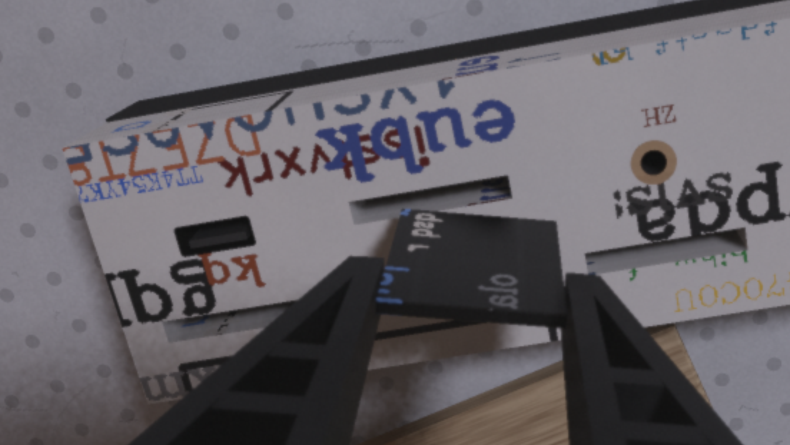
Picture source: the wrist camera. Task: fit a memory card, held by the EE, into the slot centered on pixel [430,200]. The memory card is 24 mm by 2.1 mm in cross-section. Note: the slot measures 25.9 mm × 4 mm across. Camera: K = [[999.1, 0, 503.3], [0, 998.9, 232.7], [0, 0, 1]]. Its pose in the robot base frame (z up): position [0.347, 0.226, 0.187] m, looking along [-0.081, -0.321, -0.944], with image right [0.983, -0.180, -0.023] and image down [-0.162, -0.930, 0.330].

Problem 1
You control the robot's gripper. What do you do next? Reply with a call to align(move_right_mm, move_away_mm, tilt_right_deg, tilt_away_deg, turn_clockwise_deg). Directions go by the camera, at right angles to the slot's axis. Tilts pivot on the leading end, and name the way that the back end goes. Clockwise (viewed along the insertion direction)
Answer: align(-8.1, 0.0, -2, -3, -15)
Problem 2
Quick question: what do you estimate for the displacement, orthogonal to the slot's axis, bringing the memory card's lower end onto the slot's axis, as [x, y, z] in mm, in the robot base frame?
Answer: [-7.5, 3.2, 0.0]
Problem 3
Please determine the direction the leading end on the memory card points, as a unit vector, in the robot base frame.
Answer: [-0.01, 0.06, -1.00]
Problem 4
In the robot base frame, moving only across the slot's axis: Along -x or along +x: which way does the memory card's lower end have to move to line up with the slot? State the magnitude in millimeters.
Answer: -x, 7.5 mm
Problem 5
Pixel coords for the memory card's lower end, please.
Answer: (478, 220)
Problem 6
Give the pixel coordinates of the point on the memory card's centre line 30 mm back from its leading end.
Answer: (471, 307)
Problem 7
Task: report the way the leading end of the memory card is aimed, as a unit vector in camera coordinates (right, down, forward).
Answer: [0.01, -0.38, 0.92]
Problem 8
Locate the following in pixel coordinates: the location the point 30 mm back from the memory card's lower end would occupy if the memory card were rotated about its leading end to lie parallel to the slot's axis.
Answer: (467, 295)
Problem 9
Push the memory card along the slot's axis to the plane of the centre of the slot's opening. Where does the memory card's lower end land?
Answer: (480, 211)
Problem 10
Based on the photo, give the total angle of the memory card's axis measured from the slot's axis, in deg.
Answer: 3°
